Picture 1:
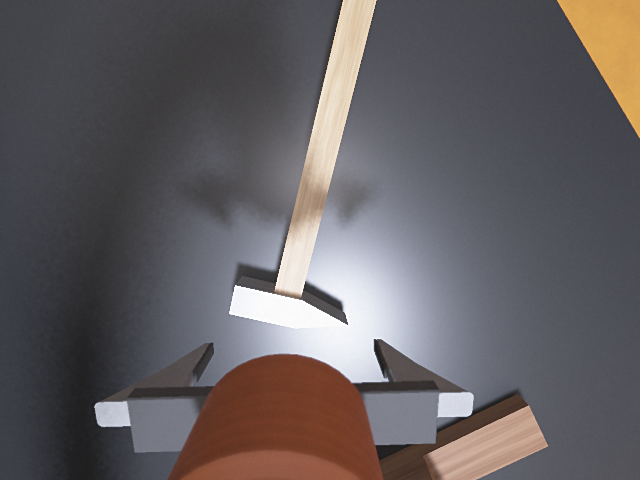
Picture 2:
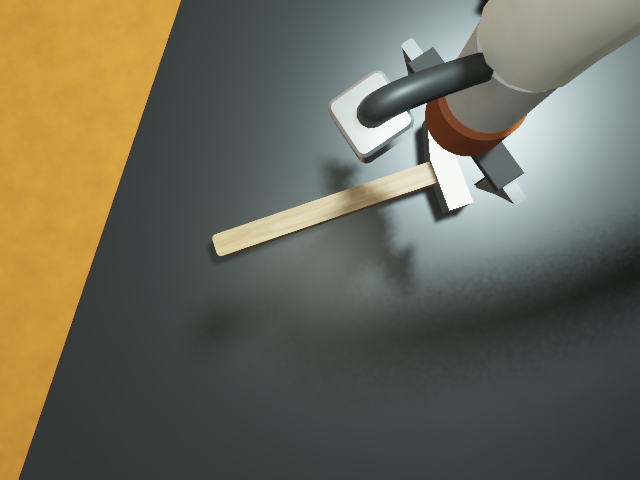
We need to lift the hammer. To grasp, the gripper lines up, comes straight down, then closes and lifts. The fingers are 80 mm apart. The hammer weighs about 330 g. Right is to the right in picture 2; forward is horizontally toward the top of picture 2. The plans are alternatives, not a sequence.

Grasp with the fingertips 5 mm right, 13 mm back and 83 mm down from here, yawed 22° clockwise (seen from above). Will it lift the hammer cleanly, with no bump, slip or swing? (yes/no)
yes

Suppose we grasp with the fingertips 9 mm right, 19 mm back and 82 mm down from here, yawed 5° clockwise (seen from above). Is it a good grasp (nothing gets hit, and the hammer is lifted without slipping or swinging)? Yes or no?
Yes

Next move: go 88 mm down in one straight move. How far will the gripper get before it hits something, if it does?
About 73 mm

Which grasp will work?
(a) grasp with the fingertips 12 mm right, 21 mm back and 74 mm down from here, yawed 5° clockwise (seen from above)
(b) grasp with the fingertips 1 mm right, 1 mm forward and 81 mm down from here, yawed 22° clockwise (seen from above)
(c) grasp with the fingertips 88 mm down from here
(b)

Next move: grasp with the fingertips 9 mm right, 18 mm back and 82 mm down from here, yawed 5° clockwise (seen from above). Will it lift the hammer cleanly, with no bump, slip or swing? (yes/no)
yes

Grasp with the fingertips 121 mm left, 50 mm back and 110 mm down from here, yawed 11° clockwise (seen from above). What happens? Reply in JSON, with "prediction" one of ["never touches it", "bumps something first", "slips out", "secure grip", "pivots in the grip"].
{"prediction": "bumps something first"}

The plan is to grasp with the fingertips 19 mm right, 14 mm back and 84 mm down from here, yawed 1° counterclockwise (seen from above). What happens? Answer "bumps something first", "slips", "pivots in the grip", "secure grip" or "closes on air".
secure grip

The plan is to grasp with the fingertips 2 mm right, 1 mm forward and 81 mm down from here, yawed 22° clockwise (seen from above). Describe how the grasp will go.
It's held firmly, and lifts cleanly.
